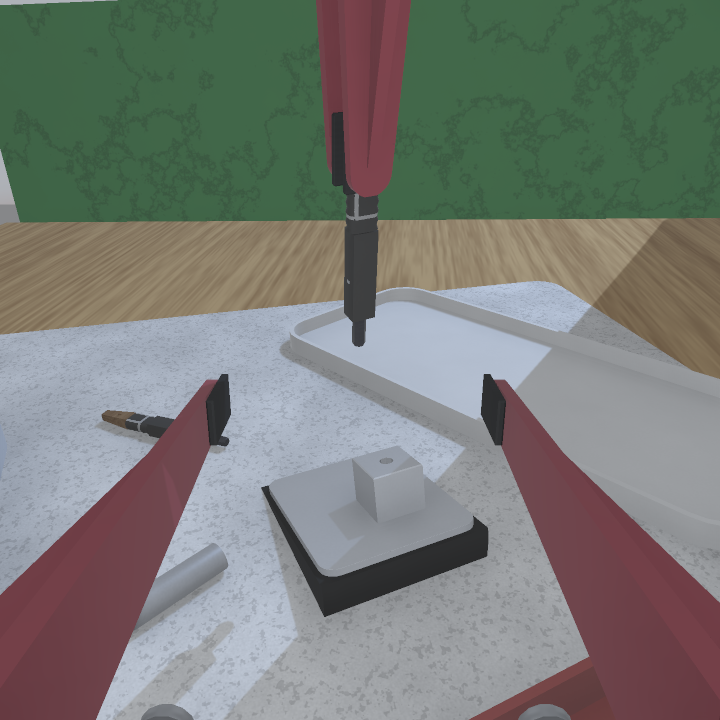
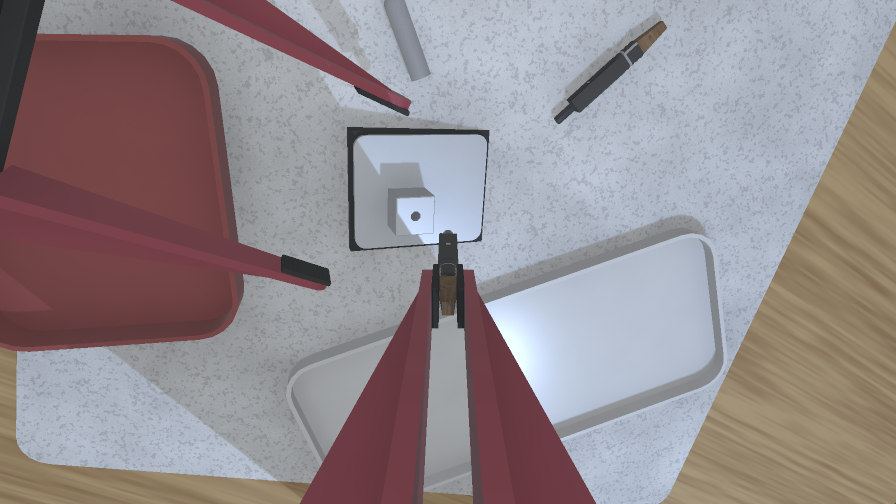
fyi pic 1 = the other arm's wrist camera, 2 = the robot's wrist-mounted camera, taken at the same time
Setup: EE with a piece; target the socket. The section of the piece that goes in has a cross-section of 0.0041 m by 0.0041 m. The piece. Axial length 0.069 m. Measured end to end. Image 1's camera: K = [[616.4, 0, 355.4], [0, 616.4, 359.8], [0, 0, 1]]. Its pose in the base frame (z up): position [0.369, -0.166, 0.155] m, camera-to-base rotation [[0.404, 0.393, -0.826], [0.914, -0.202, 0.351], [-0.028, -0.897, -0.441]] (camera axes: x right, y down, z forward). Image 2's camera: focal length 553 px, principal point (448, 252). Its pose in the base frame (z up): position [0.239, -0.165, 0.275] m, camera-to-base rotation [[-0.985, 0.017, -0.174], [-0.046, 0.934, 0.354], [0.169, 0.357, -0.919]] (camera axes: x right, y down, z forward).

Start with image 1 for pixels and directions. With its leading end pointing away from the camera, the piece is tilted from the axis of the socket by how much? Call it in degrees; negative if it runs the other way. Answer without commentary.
19

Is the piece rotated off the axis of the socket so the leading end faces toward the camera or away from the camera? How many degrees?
away, 19°

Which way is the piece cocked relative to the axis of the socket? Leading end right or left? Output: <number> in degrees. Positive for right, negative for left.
-6

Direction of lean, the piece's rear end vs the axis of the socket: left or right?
right

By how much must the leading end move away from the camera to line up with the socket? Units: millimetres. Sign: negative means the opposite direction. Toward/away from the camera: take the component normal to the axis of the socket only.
2.0

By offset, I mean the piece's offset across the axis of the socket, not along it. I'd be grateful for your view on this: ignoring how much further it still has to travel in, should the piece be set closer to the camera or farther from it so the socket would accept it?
farther

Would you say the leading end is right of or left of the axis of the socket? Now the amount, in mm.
left, 5.6 mm

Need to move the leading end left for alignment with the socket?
no
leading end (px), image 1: (358, 343)
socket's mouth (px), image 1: (386, 460)
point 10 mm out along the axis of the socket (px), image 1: (383, 434)
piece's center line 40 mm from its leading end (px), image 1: (361, 229)
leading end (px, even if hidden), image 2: (448, 234)
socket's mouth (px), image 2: (415, 216)
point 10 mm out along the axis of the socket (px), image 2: (421, 222)
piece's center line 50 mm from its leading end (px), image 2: (448, 282)
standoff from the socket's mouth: 44.1 mm
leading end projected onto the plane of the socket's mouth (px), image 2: (416, 204)
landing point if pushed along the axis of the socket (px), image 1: (370, 464)

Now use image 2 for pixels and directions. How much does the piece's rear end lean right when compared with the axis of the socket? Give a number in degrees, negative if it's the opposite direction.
-19

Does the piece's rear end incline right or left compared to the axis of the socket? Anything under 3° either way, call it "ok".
left

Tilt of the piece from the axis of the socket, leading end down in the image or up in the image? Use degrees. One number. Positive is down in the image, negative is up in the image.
2

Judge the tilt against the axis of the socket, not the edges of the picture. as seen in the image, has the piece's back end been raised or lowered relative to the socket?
it's been raised.
